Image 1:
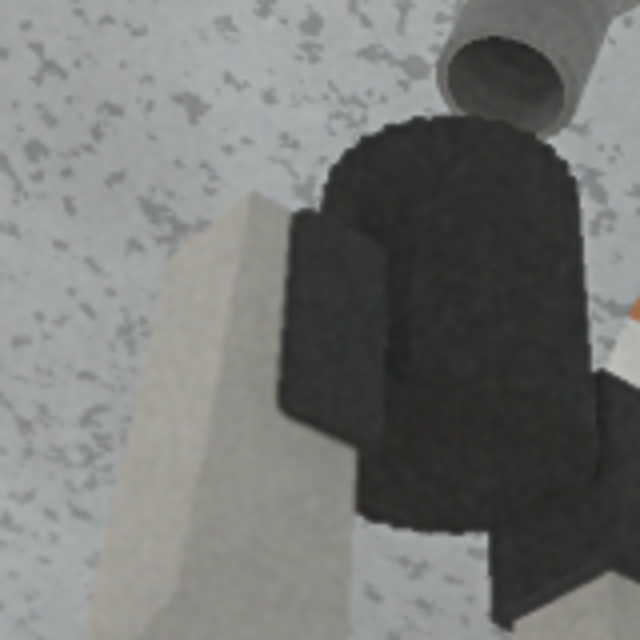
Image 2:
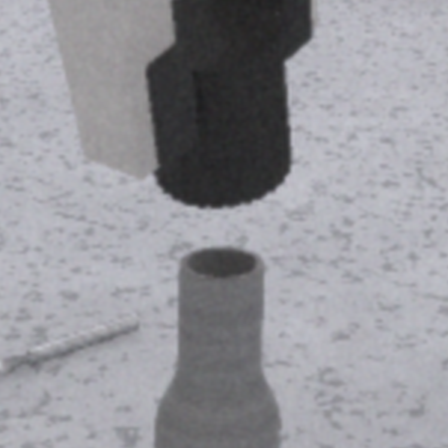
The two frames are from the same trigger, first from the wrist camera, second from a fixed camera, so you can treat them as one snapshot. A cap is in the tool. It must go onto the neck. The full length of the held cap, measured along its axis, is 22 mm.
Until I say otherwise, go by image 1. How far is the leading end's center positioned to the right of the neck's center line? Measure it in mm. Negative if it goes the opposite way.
-0.2
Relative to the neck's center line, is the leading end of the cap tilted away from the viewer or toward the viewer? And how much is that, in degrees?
2° toward
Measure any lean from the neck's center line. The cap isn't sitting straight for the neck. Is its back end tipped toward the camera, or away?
Away
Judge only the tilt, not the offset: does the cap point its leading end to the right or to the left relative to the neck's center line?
left
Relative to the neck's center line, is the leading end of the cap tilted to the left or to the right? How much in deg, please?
19° left
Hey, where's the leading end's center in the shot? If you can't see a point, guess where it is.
x=450, y=202
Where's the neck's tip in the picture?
x=505, y=87
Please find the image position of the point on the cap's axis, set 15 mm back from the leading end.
x=451, y=373
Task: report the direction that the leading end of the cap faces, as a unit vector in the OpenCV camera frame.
[0.00, -0.73, 0.69]
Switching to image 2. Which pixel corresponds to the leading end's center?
x=222, y=164
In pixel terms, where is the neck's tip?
x=222, y=262
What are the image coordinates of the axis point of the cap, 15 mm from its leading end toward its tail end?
x=213, y=72
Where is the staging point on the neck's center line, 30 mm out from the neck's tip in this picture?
x=227, y=50
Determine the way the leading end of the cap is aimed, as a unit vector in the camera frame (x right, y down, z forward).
[0.02, 0.83, 0.55]
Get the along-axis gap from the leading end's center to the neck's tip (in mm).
14.1
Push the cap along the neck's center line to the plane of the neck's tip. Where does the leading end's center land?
x=220, y=262
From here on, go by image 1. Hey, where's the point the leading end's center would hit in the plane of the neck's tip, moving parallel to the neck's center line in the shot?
x=502, y=88
